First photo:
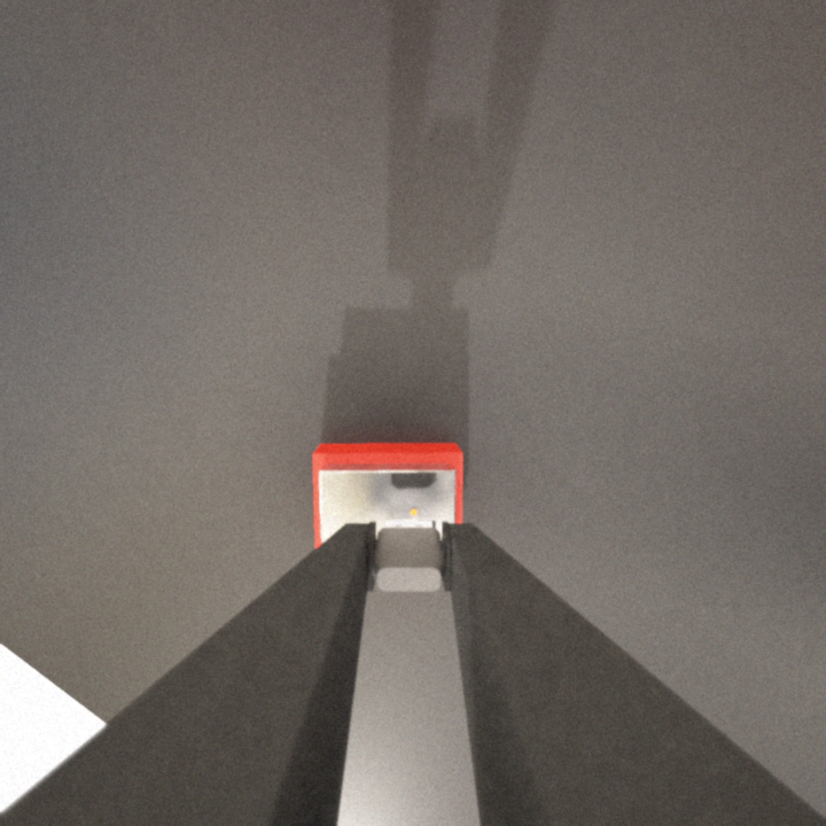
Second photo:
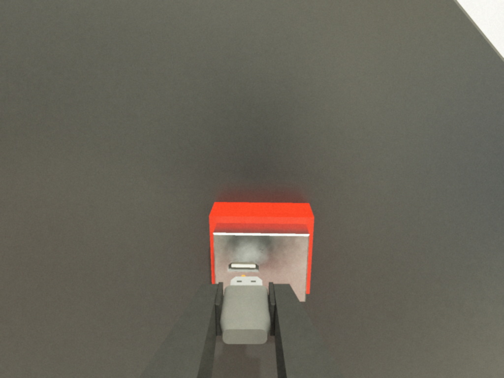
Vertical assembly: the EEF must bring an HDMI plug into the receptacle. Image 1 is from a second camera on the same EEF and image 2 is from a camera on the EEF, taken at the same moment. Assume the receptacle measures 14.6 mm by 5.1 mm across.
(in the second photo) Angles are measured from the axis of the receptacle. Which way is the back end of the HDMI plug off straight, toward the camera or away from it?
Toward the camera, by 2°.

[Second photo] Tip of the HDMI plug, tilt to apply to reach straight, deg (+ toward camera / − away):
2°

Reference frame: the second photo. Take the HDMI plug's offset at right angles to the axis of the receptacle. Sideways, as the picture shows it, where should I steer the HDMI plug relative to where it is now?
Further left

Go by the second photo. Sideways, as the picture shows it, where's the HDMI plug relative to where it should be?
Too far right

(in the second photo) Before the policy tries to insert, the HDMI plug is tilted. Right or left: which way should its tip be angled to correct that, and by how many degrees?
Right, 2 degrees

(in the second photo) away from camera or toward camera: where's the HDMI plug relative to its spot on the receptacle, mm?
away from camera, 2.5 mm

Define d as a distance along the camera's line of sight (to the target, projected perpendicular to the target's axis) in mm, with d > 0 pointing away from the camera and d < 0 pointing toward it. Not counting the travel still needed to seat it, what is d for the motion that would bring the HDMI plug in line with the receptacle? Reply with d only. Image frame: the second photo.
-2.5

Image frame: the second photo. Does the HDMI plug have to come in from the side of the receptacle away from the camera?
Yes
